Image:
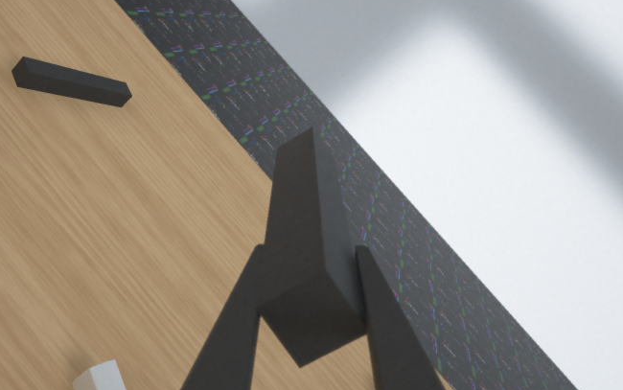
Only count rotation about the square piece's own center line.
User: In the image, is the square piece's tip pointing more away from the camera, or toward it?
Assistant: Away
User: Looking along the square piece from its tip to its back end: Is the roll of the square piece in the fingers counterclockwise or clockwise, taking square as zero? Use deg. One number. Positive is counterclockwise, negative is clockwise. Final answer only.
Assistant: -32
